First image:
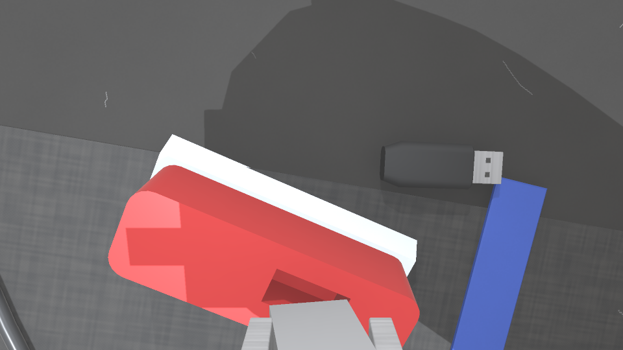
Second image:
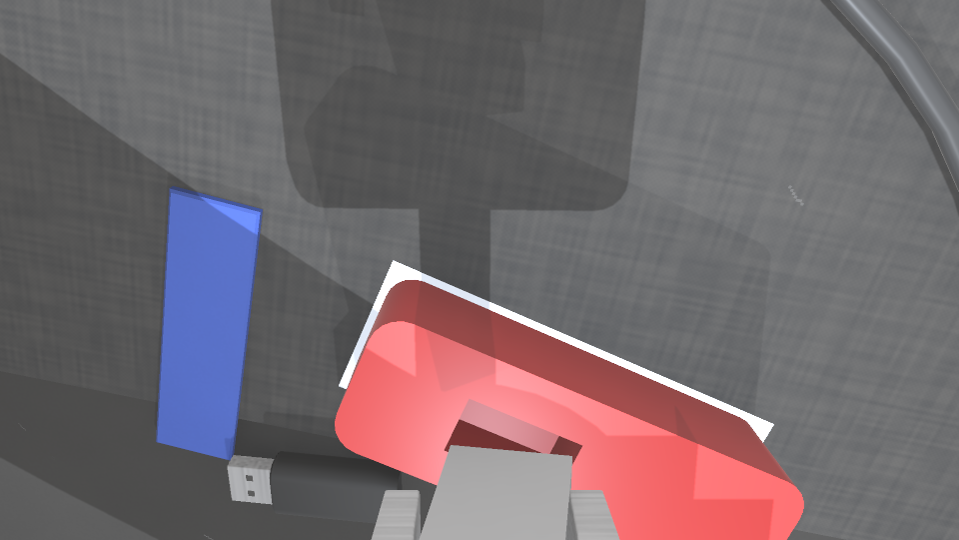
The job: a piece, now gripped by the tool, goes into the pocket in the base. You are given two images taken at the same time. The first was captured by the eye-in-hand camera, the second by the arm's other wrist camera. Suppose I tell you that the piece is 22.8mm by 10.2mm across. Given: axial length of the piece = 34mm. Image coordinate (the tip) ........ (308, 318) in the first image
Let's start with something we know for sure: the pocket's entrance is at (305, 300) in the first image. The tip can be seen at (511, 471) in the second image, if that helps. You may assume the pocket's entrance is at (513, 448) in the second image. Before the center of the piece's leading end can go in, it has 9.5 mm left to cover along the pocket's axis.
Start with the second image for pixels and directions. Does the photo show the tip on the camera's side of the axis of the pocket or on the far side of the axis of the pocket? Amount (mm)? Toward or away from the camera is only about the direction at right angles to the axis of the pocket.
Camera's side, 0.4 mm
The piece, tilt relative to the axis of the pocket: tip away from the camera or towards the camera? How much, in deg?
Towards, 6°
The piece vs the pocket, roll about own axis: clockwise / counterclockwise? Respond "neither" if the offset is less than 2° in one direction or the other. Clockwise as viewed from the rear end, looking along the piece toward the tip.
Counterclockwise
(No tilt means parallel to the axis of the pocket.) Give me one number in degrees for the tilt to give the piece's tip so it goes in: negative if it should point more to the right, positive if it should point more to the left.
+10°
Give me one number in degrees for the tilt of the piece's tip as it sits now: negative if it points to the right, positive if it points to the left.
-10°
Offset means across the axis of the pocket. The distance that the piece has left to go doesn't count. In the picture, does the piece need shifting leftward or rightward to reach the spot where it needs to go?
It needs shifting rightward.
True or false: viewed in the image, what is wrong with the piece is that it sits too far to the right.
False
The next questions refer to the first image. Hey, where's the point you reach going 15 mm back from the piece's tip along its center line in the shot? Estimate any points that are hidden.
(317, 342)
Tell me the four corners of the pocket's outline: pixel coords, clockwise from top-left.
(276, 268), (350, 298), (333, 330), (261, 301)
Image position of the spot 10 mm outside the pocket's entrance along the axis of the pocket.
(305, 318)
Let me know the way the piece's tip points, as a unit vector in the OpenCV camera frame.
[-0.16, -0.15, 0.97]
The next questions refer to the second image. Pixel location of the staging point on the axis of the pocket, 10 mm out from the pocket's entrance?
(515, 474)
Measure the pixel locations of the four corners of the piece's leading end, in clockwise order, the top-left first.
(454, 445), (569, 456), (568, 496), (455, 485)
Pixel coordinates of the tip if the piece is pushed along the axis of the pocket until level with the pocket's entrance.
(509, 446)
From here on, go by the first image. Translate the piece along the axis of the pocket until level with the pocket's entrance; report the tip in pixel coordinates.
(308, 301)
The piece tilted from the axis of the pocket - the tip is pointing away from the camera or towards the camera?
Away
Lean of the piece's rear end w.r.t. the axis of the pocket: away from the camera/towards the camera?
Towards
